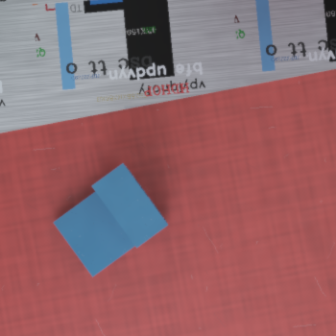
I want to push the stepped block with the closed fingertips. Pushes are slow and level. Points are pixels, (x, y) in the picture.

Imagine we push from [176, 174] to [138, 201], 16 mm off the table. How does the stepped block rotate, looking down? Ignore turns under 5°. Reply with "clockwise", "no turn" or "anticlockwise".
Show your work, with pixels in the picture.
In the picture, it goes mostly left.
The center of mass is at [123, 212].
The push's line passes through the center of mass.
Pushing left, through the center of mass, slides it with almost no turn.
Answer: no turn
